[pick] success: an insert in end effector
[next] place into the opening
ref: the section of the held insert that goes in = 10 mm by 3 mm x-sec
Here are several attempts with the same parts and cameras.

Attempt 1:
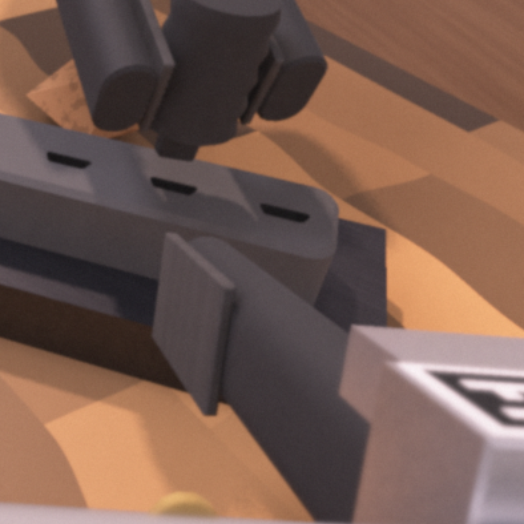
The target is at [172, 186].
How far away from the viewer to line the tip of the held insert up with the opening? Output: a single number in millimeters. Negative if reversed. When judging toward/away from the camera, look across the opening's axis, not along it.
-2
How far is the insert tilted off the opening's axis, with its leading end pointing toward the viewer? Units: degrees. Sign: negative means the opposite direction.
-3.6
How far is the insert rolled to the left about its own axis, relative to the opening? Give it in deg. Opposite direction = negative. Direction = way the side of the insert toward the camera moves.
-13.5

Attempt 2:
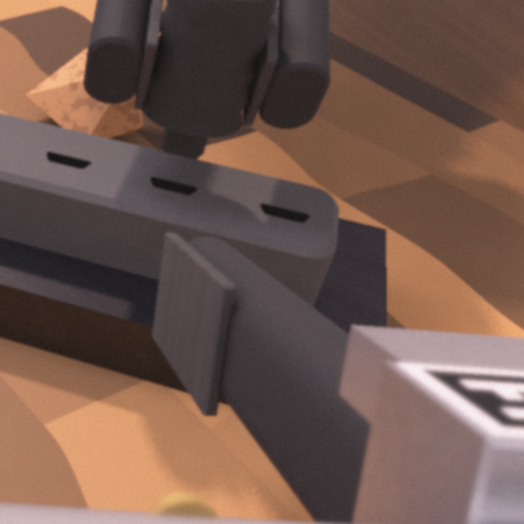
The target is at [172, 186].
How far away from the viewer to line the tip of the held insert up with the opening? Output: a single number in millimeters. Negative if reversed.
-2
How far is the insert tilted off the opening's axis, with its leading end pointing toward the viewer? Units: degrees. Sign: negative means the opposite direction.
-0.1
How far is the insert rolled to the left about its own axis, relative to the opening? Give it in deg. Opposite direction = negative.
-2.2

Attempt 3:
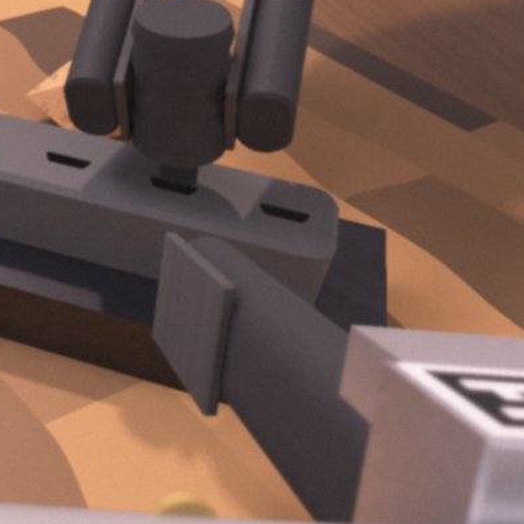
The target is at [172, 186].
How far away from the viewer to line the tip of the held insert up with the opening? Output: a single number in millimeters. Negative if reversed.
-2
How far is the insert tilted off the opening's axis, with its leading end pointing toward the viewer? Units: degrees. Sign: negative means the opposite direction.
-4.3
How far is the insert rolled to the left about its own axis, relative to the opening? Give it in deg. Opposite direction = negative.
+30.4

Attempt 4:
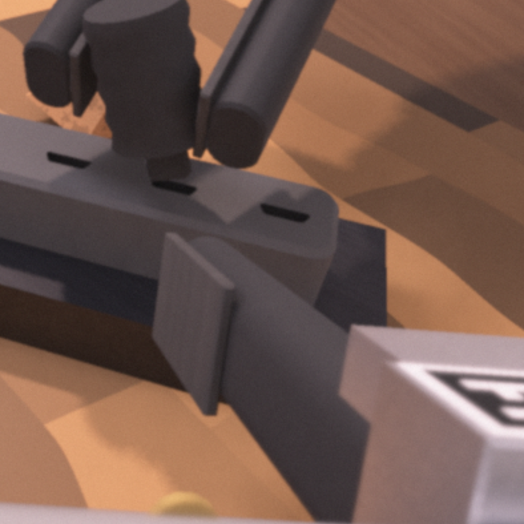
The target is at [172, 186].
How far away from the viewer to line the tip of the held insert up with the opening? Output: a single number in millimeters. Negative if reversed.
+4
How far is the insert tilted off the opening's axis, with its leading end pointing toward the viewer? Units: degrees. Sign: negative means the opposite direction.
+1.4
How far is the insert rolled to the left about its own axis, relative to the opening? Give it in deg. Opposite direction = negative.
-2.1

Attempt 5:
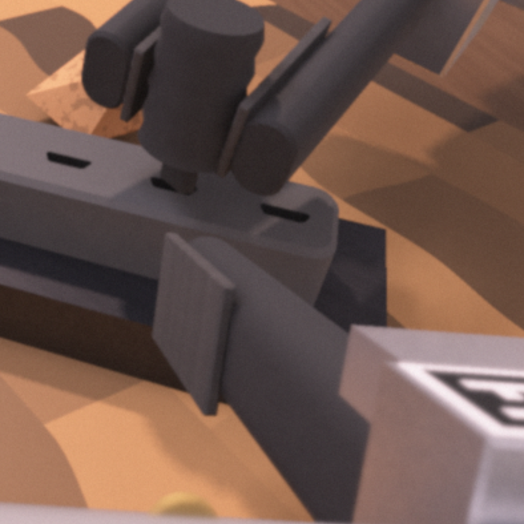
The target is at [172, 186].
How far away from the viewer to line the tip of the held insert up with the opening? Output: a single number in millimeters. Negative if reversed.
+5
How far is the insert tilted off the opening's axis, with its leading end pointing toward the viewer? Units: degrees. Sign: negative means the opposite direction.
0.0
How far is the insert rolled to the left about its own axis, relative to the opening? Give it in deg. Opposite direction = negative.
+41.4

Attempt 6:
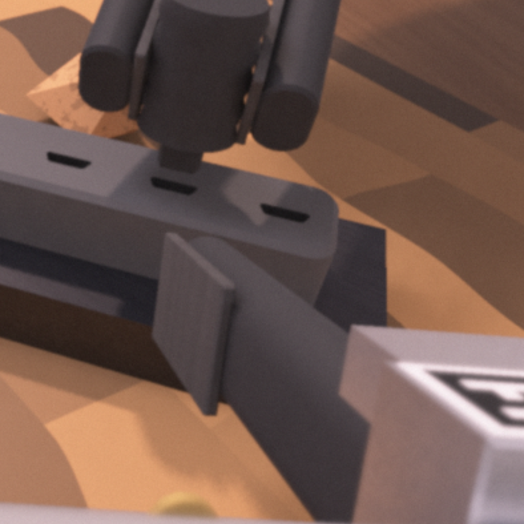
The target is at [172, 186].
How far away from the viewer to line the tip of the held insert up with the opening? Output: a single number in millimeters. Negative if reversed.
0
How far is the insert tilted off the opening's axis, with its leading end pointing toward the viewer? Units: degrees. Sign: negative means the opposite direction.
0.0
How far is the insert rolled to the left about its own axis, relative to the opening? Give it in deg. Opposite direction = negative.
0.0

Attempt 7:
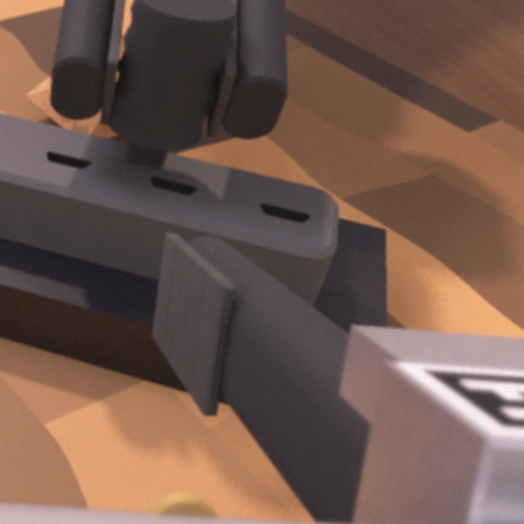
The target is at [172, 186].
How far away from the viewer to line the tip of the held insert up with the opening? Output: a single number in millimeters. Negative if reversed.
-5
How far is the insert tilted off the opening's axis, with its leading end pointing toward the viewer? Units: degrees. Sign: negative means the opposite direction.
-0.4
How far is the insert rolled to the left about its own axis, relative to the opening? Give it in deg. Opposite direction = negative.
-10.3

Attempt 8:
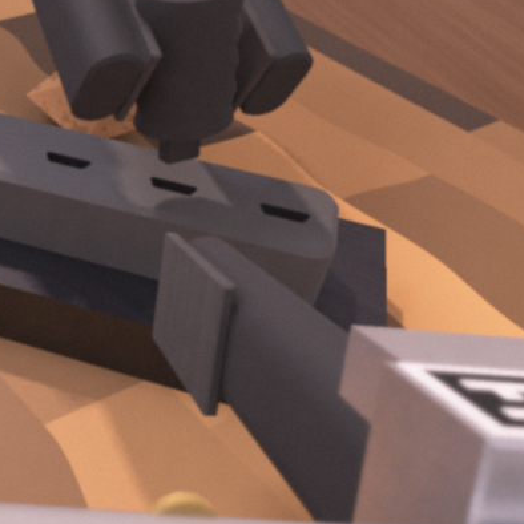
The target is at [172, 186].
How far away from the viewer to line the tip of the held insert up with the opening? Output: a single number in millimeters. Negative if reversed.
0
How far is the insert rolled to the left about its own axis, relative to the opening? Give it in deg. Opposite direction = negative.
-35.5
